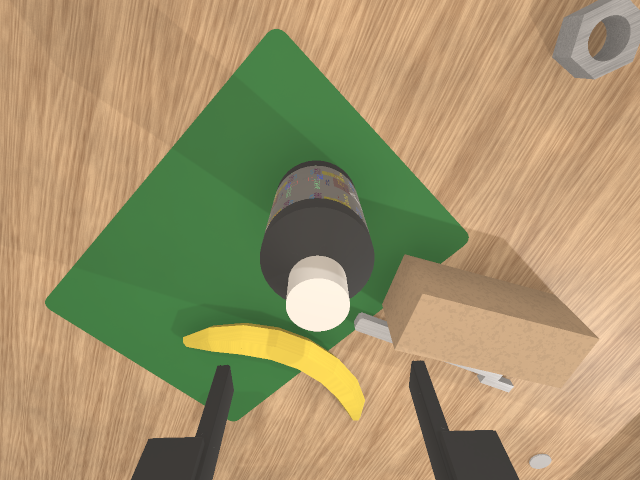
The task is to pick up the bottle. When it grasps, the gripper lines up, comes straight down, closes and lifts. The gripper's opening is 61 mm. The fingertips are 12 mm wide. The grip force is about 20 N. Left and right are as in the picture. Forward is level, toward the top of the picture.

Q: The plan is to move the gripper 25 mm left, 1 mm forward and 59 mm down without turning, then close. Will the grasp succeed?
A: No
